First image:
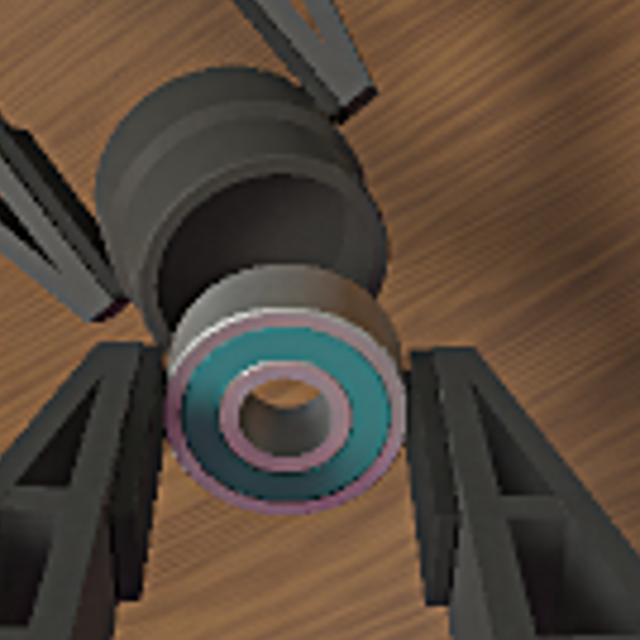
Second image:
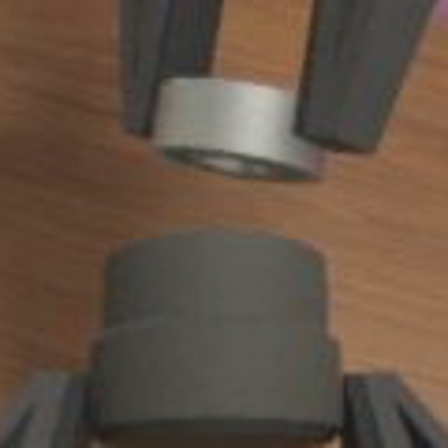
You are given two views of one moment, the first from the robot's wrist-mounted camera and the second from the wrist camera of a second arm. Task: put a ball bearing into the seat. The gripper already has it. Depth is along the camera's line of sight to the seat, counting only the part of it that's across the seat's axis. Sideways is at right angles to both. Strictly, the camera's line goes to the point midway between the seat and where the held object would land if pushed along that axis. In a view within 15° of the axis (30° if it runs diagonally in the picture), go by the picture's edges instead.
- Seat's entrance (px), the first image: (266, 275)
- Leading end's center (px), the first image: (286, 369)
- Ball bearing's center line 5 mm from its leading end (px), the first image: (286, 395)
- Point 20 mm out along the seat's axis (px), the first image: (319, 378)
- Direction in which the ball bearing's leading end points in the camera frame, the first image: [-0.01, -0.44, 0.90]
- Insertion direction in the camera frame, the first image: [-0.29, -0.49, 0.82]
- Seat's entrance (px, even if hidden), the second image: (215, 264)
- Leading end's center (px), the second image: (236, 166)
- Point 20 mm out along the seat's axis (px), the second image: (214, 126)
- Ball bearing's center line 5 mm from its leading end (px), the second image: (242, 131)
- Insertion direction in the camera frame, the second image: [0.00, 0.97, -0.25]
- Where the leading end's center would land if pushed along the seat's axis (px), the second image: (237, 265)
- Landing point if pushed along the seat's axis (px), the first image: (251, 296)
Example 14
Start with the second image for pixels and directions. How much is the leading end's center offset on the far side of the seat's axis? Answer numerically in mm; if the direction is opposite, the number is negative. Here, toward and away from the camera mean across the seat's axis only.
0.9
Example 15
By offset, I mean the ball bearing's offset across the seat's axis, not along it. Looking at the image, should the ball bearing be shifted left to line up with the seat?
Yes
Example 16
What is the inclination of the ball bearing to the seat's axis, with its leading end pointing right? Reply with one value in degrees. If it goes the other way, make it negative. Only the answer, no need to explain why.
-10
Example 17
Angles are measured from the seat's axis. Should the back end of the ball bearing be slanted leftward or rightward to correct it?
It should be slanted leftward.
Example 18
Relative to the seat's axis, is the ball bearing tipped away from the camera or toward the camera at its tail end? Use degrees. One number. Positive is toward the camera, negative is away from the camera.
14
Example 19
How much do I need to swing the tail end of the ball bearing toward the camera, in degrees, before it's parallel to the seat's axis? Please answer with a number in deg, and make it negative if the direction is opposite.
-14
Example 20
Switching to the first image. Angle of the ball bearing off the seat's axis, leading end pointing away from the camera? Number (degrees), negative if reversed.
11
